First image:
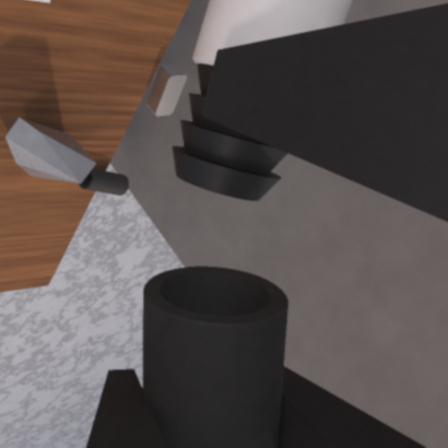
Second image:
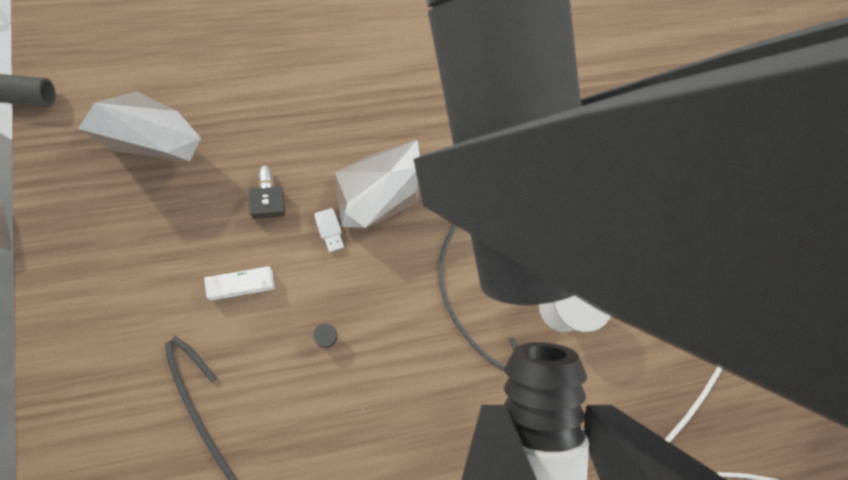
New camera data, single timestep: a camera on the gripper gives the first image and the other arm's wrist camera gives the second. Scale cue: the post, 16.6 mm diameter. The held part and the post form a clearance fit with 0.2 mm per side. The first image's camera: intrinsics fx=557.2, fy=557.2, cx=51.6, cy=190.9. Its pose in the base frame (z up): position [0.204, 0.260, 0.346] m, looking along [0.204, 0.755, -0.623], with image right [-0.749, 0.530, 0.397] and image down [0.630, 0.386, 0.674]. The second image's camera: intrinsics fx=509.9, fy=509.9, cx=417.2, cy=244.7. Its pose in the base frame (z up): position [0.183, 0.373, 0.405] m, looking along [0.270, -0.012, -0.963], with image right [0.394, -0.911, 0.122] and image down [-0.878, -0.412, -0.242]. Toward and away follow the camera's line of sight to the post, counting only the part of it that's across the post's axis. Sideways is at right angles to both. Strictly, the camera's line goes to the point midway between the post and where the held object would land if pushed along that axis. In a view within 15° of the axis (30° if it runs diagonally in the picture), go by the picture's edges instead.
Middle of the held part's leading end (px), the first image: (213, 291)
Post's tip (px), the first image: (217, 186)
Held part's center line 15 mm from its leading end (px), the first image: (210, 374)
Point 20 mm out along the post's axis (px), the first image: (179, 303)
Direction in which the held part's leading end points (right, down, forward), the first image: [-0.03, -0.97, -0.24]
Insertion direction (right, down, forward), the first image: [0.24, -0.94, -0.23]
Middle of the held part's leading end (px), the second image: (537, 277)
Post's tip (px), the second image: (545, 353)
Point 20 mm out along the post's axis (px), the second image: (549, 257)
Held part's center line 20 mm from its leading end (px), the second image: (522, 177)
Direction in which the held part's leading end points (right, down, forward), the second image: [0.21, 0.92, 0.33]
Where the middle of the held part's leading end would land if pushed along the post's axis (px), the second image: (534, 359)
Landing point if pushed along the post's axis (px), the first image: (246, 194)
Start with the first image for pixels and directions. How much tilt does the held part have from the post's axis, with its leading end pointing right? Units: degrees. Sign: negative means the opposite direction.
-15
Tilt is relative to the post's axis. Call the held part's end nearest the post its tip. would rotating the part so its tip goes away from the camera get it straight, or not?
yes
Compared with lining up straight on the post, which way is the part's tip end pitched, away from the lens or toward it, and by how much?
Toward the lens, 6°
